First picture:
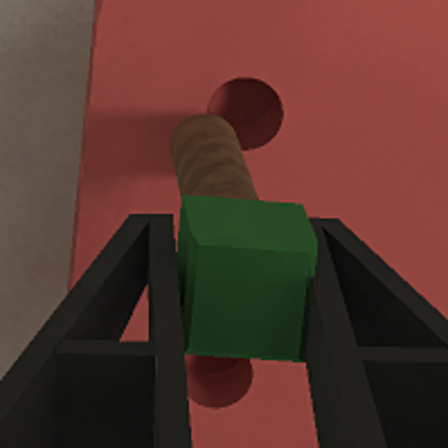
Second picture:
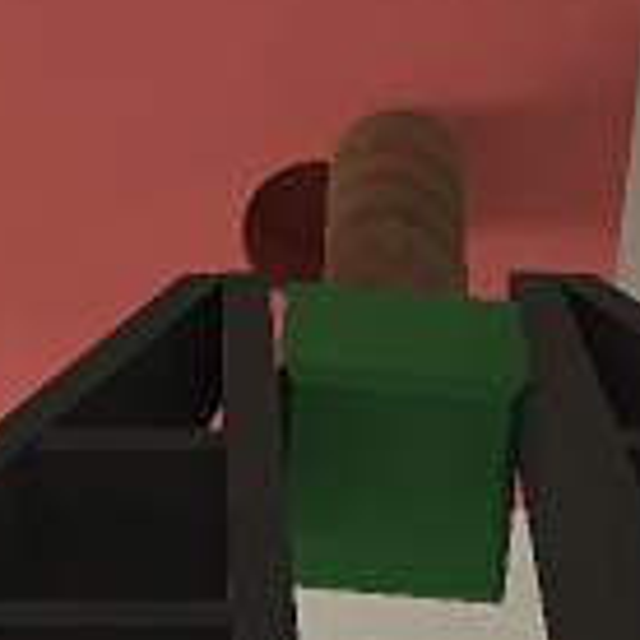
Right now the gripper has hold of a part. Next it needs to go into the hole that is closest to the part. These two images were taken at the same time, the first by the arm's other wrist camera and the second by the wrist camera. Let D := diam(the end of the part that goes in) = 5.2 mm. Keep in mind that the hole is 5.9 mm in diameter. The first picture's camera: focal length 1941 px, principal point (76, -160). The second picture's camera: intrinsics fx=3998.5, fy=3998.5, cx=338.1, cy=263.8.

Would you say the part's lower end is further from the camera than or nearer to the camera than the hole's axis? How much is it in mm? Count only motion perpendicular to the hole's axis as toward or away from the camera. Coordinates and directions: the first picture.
Further, 2.0 mm

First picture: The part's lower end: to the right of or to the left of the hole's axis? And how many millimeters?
Left, 3.4 mm

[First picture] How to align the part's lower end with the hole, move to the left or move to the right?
Right

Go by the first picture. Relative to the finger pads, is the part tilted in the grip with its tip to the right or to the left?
Left

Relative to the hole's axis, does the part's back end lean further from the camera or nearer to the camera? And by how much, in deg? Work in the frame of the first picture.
Nearer, 1°

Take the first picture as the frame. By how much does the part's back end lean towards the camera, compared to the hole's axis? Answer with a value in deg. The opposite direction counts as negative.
+1

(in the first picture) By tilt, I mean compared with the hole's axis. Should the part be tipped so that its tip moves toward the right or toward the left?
Its tip should move toward the right.

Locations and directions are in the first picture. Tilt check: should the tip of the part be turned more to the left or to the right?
right
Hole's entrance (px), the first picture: (244, 114)
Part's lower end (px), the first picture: (204, 146)
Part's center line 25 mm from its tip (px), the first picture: (241, 274)
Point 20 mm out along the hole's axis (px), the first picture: (264, 215)
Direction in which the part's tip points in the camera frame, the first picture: [-0.03, -0.17, 0.98]
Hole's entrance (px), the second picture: (317, 232)
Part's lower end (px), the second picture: (396, 172)
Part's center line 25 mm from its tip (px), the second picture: (393, 435)
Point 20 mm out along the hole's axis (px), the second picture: (333, 428)
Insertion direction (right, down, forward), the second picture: [-0.03, -0.34, 0.94]
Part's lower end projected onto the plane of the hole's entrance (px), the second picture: (396, 170)
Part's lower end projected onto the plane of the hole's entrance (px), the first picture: (203, 144)

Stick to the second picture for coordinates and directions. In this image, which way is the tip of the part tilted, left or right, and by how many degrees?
Right, 3 degrees

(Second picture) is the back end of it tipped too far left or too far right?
left
